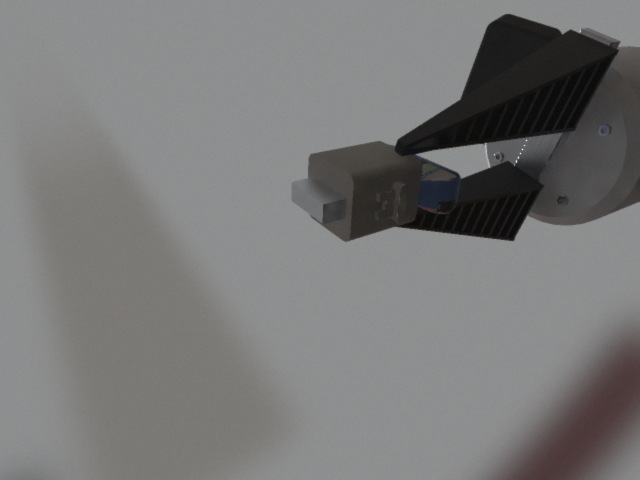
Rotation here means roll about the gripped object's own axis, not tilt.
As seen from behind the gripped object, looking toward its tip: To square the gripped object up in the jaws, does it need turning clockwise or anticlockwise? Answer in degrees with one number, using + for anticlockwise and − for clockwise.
13.5
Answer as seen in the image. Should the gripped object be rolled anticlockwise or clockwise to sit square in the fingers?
Clockwise
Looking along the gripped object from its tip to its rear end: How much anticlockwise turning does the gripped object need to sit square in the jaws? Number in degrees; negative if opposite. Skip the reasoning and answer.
-13.5
